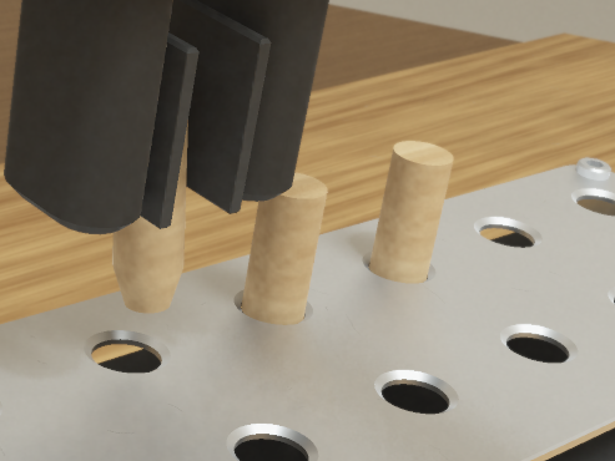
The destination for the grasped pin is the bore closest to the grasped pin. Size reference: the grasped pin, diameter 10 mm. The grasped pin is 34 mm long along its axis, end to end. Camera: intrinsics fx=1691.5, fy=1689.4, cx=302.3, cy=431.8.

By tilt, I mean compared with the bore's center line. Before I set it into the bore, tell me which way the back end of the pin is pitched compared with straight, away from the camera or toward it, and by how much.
Away from the camera by 2°
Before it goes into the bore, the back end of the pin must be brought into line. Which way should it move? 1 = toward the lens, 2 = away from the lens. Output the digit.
1
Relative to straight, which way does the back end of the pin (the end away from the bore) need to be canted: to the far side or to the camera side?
Camera side
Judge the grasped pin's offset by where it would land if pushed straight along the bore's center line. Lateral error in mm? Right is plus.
2.0 mm
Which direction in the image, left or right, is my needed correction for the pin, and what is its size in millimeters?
Left, 2.0 mm
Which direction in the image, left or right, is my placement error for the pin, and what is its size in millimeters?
Right, 2.0 mm
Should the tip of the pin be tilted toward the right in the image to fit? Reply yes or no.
no
